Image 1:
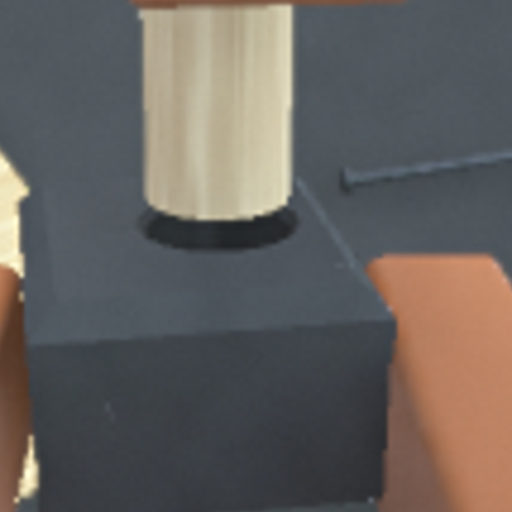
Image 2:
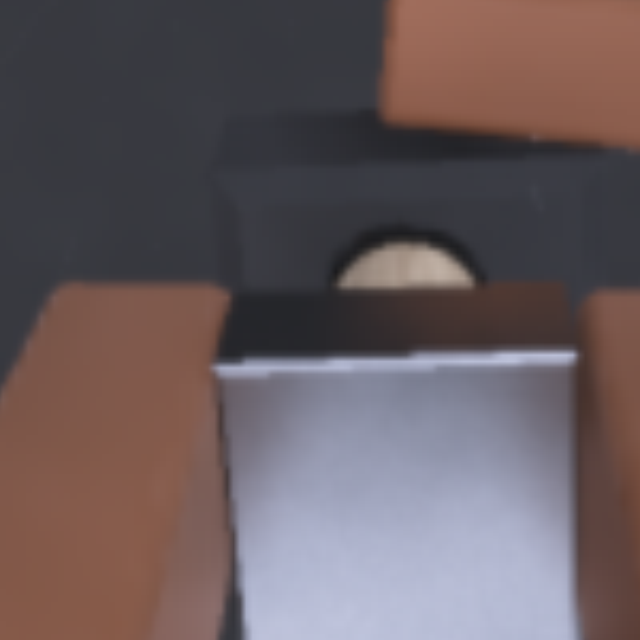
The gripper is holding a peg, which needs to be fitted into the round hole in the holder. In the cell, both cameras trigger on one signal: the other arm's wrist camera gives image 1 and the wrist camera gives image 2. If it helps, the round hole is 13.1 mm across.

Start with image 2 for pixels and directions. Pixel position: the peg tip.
(406, 315)
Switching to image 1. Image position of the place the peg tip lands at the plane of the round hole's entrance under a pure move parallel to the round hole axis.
(217, 222)
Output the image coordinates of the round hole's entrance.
(217, 221)
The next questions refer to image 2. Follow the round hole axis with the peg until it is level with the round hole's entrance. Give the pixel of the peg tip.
(406, 304)
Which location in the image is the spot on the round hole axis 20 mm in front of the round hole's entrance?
(401, 403)
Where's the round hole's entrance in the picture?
(403, 304)
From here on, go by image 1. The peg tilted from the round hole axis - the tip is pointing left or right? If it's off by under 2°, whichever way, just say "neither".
neither
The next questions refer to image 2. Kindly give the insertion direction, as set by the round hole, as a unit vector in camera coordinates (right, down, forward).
[-0.01, -0.44, 0.90]
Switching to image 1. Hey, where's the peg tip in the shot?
(217, 194)
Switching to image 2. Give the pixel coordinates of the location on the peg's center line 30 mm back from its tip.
(404, 479)
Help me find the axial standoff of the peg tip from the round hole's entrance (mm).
2.6 mm
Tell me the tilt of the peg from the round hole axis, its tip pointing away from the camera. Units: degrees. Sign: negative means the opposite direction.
0
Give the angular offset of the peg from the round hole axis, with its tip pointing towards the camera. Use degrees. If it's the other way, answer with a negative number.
0
